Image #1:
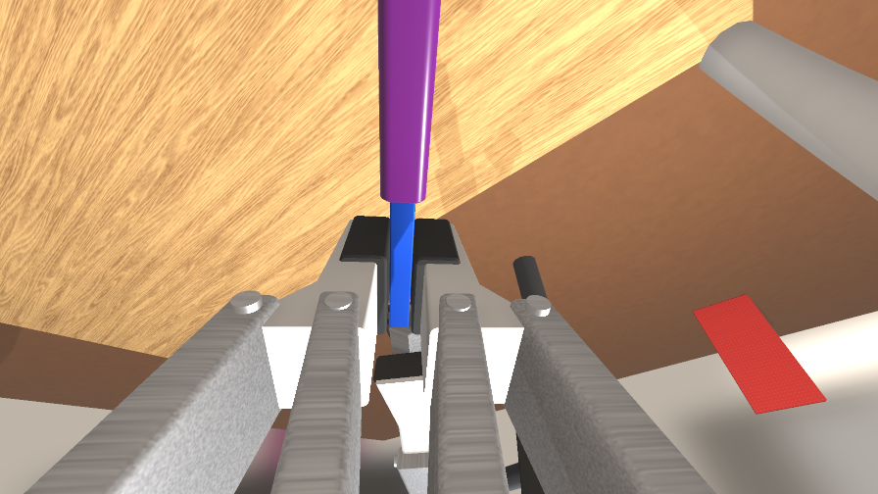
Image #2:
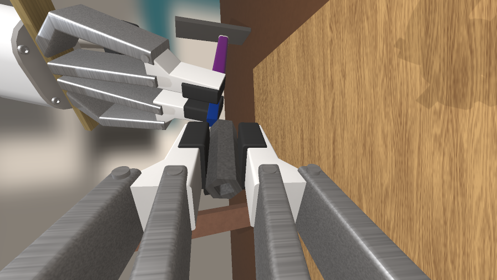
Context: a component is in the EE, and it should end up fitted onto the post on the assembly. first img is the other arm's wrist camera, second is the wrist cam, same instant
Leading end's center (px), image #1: (406, 318)
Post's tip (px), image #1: (399, 320)
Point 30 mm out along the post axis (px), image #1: (397, 370)
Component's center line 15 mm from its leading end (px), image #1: (408, 341)
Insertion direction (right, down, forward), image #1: [0.10, -0.79, -0.60]
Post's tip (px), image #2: (211, 123)
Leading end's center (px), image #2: (223, 129)
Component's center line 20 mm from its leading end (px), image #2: (223, 153)
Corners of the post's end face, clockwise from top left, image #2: (206, 118), (217, 119), (216, 127), (206, 126)
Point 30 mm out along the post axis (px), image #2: (206, 161)
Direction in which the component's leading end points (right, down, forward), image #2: [-0.11, -0.64, 0.76]
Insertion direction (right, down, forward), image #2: [-0.05, -0.71, 0.70]
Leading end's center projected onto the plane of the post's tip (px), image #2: (224, 120)
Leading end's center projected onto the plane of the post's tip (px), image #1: (407, 304)

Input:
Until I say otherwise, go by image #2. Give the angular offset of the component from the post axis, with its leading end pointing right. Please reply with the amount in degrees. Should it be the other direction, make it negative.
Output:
-3

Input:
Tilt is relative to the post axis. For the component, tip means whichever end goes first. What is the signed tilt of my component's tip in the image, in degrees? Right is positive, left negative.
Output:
-3°

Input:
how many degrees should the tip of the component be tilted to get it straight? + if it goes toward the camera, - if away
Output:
+5°

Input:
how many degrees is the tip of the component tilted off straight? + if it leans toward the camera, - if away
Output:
-5°

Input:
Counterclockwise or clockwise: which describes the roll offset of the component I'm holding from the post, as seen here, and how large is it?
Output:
Counterclockwise, 26°.

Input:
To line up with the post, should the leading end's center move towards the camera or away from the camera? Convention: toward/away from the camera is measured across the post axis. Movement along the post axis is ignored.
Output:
Away

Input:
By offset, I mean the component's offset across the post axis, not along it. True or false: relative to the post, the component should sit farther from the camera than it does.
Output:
True

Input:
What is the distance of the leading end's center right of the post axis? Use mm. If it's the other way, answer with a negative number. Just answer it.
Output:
7.2
